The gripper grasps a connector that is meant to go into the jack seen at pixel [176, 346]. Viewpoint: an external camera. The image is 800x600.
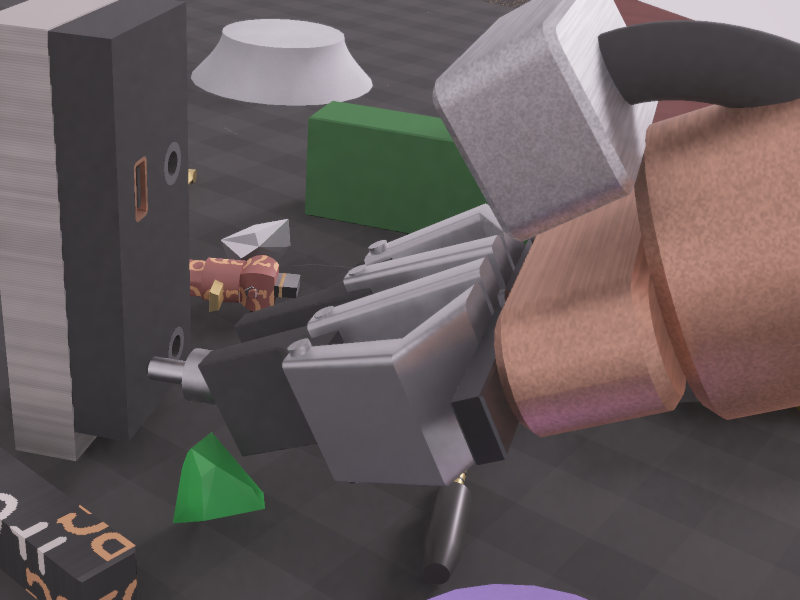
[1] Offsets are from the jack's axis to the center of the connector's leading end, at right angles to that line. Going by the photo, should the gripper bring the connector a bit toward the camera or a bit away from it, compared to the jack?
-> A bit away from the camera, 30 mm.
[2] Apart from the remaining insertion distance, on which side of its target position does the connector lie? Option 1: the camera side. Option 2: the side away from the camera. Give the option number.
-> 1
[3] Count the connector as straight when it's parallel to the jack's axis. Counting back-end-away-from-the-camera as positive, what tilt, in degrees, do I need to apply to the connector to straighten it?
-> 5 degrees
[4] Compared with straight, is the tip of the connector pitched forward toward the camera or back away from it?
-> The tip is pitched back away from the camera.
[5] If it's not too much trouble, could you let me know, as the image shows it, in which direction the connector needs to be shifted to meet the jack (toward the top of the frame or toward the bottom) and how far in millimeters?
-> Toward the top of the frame, 6 mm
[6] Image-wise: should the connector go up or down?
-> Up
